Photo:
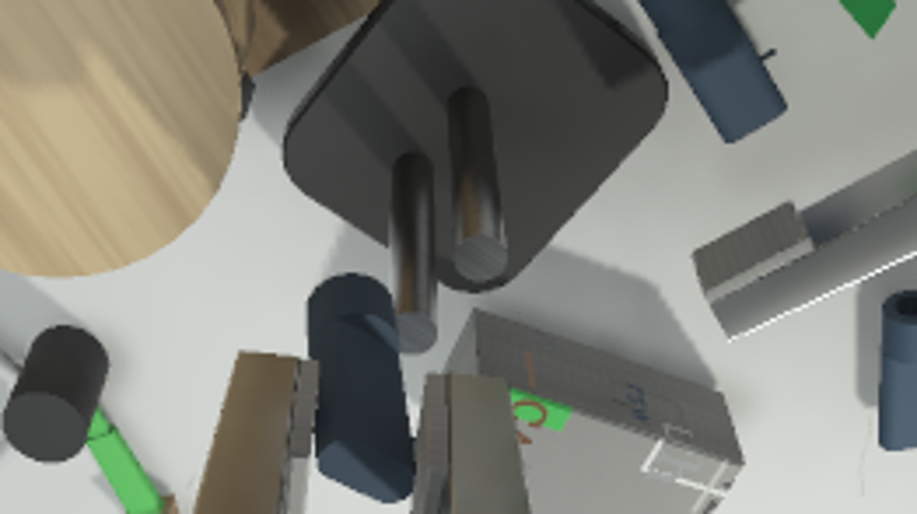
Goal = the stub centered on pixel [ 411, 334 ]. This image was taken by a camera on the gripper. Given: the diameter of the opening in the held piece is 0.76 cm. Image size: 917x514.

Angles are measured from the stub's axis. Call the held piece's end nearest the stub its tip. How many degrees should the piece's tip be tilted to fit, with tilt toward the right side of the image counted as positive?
6°
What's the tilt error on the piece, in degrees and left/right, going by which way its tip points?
6° left
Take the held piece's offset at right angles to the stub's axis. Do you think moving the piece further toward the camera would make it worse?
Yes
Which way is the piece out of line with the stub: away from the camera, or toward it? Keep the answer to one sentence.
It is out of line toward the camera.
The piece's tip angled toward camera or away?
toward
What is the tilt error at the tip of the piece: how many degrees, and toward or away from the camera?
4° toward the camera
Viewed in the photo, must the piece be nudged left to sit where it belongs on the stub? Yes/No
No
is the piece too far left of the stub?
yes
